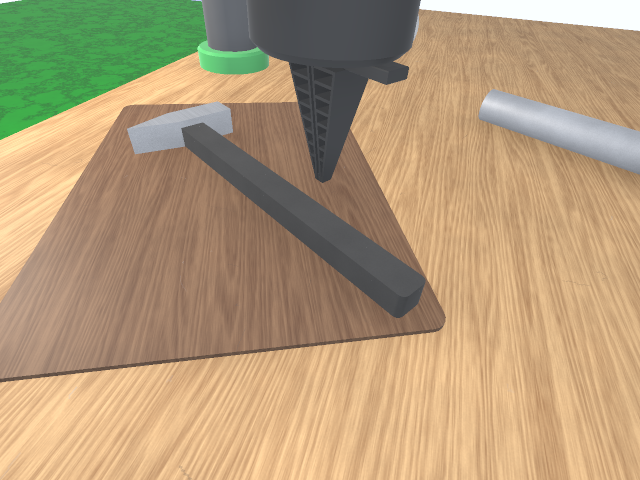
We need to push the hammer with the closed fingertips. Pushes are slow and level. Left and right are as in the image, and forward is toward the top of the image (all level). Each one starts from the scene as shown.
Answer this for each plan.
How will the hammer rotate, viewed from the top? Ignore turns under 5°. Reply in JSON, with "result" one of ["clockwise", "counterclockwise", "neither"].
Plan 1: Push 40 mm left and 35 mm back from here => {"result": "clockwise"}
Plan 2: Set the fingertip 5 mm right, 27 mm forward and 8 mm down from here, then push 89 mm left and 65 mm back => {"result": "clockwise"}
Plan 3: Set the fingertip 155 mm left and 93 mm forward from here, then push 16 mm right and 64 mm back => {"result": "counterclockwise"}
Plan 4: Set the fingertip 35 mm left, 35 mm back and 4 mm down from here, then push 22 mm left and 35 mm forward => {"result": "neither"}
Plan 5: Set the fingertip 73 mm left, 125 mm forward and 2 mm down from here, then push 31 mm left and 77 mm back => {"result": "neither"}
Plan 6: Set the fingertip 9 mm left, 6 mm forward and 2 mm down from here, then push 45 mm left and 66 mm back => {"result": "clockwise"}
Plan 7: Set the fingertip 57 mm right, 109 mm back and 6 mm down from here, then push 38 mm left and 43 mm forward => {"result": "neither"}
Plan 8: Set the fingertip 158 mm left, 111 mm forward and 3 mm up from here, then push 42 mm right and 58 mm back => {"result": "counterclockwise"}
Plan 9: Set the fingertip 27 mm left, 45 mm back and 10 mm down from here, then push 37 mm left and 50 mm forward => {"result": "neither"}
